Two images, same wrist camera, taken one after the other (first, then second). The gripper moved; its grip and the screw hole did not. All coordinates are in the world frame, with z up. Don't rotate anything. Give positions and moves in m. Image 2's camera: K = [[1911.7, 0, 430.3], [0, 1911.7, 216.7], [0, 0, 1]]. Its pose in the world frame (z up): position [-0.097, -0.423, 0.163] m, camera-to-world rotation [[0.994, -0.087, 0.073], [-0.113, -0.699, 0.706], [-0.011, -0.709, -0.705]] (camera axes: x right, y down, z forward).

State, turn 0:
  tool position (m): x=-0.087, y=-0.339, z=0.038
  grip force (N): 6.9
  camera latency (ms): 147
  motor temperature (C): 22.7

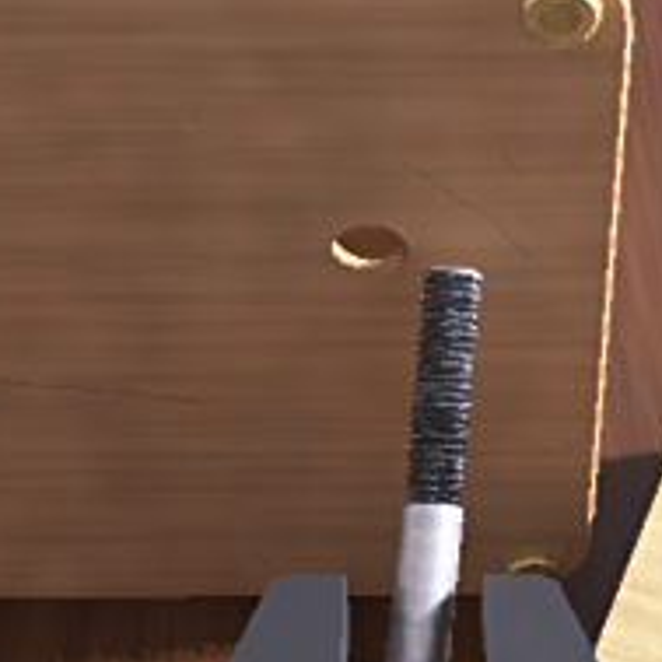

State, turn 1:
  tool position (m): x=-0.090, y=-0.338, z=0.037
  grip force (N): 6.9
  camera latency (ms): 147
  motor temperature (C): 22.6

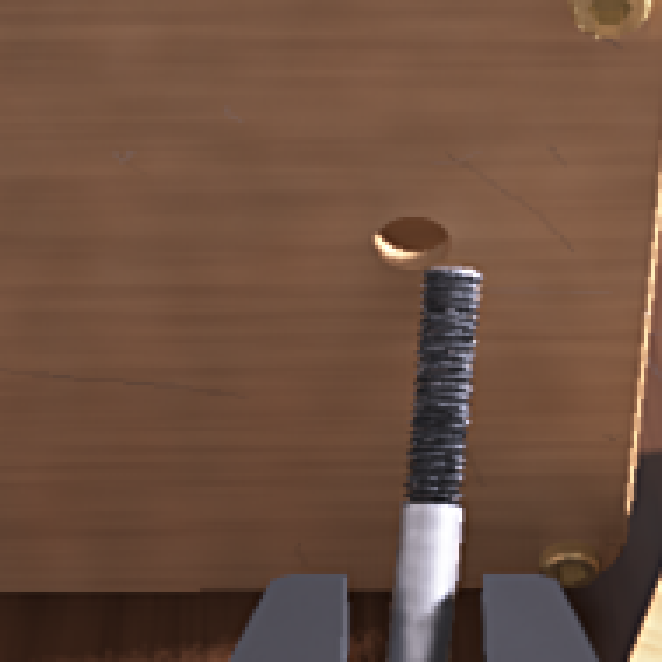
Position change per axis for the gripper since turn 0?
x=-0.003, y=0.001, z=-0.001
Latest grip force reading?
6.9 N
